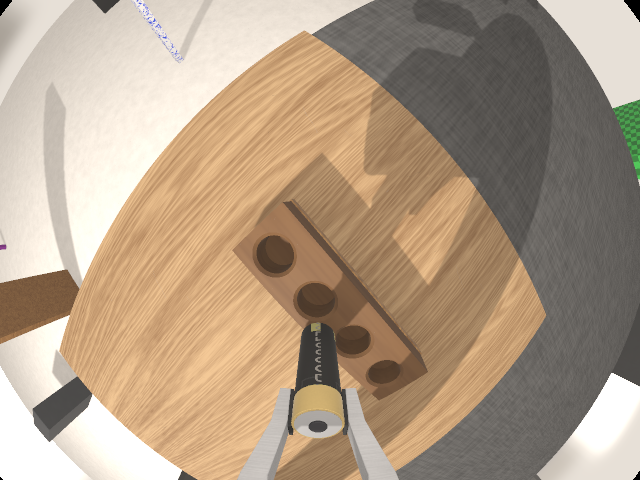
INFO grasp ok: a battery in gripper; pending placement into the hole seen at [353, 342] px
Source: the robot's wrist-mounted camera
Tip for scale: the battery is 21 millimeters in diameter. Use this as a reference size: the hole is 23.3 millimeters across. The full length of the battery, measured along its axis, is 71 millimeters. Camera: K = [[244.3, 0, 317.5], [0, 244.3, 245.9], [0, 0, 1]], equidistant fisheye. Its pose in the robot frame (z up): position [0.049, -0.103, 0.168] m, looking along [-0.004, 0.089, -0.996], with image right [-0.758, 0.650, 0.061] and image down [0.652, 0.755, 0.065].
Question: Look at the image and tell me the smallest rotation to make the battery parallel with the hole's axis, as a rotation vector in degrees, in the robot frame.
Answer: [3, 5, -1]
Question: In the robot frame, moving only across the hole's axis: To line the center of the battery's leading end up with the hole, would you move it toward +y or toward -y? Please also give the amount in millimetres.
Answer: +y, 18 mm
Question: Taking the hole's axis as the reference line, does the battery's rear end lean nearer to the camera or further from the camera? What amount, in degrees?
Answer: nearer, 1°
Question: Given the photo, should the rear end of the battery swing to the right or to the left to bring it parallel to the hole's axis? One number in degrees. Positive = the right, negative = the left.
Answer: -6
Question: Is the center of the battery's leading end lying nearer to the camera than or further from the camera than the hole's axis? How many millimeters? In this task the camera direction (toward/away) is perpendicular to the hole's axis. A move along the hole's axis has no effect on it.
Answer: nearer, 4 mm
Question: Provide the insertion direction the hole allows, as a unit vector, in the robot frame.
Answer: [-0.21, 0.00, -0.98]
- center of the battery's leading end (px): (318, 336)
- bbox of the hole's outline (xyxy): [335, 327, 371, 356]
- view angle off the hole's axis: 34°
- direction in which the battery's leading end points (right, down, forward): [0.00, -0.19, 0.98]
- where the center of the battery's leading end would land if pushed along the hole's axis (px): (318, 334)
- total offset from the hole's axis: 23 mm
